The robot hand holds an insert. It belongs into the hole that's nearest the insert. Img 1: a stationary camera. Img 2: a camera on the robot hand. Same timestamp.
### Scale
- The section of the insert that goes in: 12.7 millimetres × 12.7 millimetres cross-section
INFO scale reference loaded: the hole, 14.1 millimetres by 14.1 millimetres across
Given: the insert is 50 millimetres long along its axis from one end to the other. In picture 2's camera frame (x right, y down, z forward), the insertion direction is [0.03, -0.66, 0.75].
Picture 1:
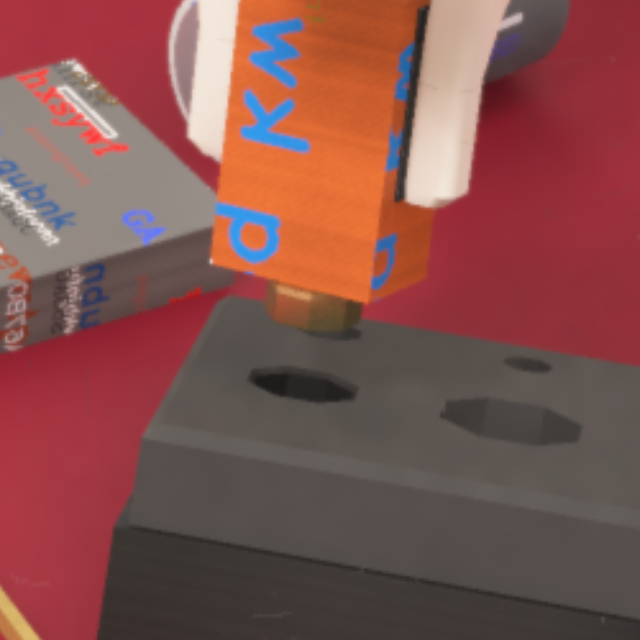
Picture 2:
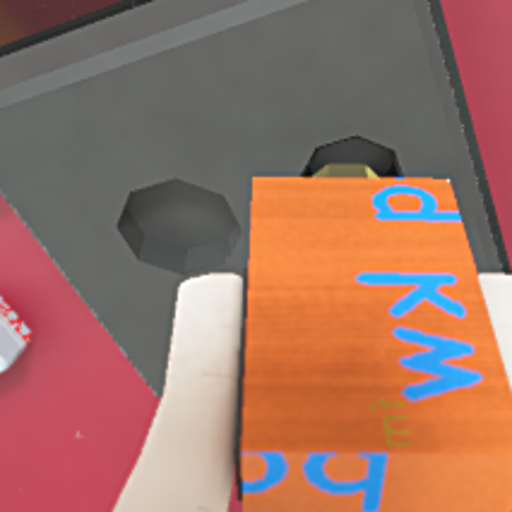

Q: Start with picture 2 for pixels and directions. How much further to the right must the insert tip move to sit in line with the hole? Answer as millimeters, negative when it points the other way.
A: 1.5

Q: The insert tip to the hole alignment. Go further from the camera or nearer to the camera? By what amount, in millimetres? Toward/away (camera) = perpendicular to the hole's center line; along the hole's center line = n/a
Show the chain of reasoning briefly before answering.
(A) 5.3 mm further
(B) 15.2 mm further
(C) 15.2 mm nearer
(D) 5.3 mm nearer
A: Picture 2: leading end at (343, 199), hole at (352, 180)
Picture 1: leading end at (312, 317), hole at (303, 384)
Let g be the gap along the axis, d the offset away from picture 2's camera, and s the offset to the right in picture 2
s ≈ -1.5 mm
In picture 2 it looks 2.7 mm out along the axis: 0.6 g + 0.8 d + 0.01 s = 2.7
In picture 1 it looks 9.5 mm out along the axis: 0.96 g + 0.27 d + 0.1 s = 9.5
Solving: g = 11.5 mm, d = -5.3 mm
Answer: A

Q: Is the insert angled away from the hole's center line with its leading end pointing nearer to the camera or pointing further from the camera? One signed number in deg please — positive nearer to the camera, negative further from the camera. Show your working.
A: If it were straight, the insert would be seen about 38° from end-on
It's seen about 36° from end-on
Its rear end leans 38 - 36 = 2° nearer to the camera, so its leading end points further from the camera
Answer: -2

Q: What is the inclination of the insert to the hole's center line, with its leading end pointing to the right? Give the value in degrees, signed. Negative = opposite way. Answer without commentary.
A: -2
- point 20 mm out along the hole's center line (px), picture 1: (325, 251)
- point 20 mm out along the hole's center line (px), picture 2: (357, 266)
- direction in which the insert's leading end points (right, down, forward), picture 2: [0.00, -0.63, 0.78]
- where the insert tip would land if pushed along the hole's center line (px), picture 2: (340, 153)
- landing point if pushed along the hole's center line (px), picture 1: (299, 394)
